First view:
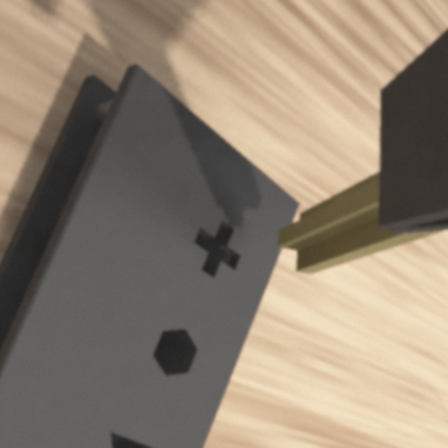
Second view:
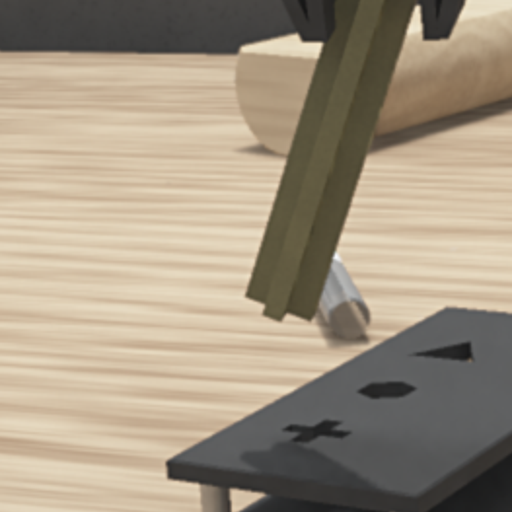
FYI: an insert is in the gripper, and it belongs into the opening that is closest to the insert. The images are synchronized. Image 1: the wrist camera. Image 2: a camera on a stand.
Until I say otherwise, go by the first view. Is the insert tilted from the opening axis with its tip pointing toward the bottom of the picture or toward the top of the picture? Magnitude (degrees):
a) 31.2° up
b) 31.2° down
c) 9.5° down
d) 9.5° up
c

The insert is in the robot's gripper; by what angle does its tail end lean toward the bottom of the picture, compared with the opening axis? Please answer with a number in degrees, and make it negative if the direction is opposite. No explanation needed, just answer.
-9.5

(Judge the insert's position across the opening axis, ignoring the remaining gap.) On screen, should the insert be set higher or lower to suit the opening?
lower

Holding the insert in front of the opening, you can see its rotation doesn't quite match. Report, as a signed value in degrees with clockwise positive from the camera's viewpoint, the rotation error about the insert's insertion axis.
-18.3 degrees

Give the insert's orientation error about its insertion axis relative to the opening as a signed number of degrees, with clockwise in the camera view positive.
-18.3°

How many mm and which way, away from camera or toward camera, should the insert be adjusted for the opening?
4.6 mm toward the camera.

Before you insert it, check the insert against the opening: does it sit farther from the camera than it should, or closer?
Farther

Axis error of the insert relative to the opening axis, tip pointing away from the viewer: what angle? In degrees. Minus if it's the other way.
20.2

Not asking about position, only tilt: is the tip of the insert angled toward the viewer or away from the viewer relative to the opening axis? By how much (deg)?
away, 20.2°
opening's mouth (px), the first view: [218, 249]
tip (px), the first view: [305, 244]
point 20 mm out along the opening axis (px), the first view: [280, 251]
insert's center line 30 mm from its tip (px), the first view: [375, 214]
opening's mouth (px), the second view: [316, 431]
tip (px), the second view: [279, 306]
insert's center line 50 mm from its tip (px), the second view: [369, 24]
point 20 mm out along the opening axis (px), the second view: [309, 315]
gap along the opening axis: 22.2 mm
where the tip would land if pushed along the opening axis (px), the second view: [288, 435]
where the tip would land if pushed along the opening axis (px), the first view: [235, 242]

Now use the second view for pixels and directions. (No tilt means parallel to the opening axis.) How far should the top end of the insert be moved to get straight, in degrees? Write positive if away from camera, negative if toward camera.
+11.3°

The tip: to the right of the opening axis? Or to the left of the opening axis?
left

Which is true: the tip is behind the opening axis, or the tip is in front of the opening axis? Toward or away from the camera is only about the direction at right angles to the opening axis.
in front

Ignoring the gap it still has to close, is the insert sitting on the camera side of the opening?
Yes

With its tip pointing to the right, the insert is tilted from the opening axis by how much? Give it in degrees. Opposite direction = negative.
-19.3

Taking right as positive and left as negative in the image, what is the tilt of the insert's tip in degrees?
-19.3°
